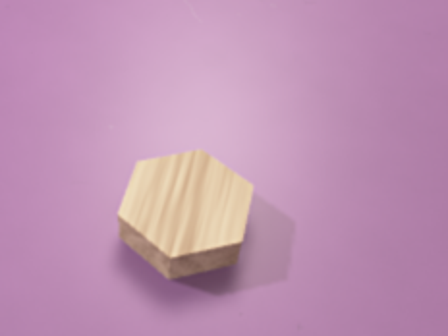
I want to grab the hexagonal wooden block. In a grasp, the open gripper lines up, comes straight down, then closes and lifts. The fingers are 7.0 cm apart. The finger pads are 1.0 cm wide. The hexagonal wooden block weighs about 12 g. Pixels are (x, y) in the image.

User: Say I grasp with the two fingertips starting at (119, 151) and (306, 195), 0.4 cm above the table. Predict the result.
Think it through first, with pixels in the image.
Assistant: Way in: clear.
The fingers overlap it by 0.9 cm from their tips.
They meet a corner or a slope.
That's too steep for friction to hold.
Answer: It slips out as the fingers close.
